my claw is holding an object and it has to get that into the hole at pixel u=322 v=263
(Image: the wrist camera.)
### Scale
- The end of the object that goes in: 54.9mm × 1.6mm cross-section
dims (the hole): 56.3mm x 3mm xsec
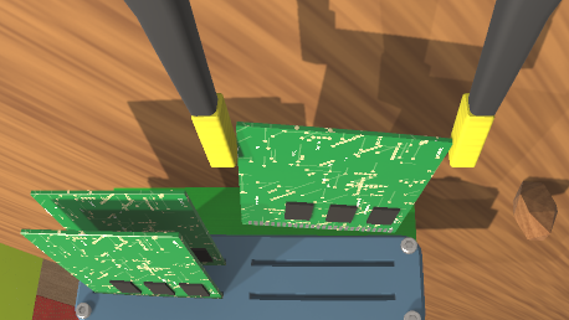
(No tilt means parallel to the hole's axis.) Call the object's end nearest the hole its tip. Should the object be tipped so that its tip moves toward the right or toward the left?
Its tip should move toward the right.

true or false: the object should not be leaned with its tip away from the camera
true

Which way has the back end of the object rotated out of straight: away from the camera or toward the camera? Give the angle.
Toward the camera, 4°

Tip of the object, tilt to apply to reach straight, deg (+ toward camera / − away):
4°

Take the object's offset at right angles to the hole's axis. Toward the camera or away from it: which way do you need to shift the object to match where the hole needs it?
Toward

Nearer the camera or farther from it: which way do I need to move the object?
Nearer the camera.
